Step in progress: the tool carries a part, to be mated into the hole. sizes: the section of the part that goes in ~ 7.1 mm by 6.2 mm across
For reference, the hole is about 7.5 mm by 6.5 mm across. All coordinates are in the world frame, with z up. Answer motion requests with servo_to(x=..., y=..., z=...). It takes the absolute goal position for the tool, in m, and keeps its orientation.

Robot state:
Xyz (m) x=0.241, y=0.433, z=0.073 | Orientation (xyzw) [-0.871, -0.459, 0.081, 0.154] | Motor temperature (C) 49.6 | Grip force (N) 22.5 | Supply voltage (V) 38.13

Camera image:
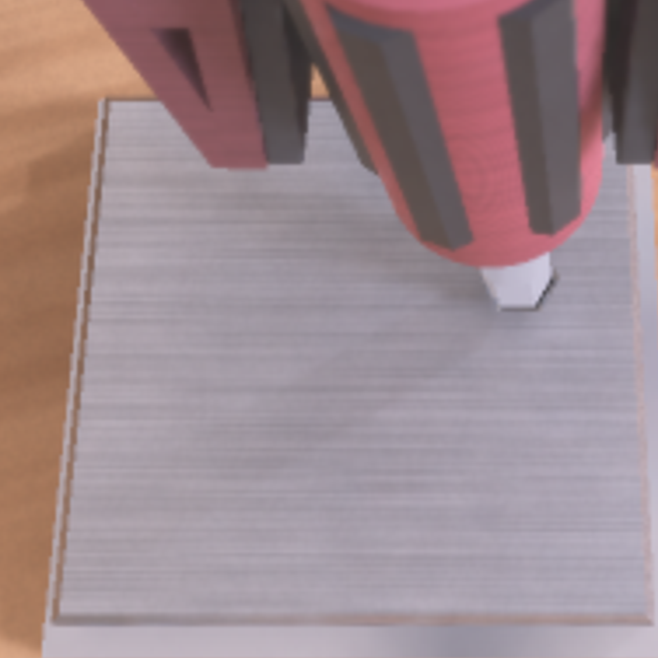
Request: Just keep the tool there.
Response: servo_to(x=0.241, y=0.433, z=0.073)
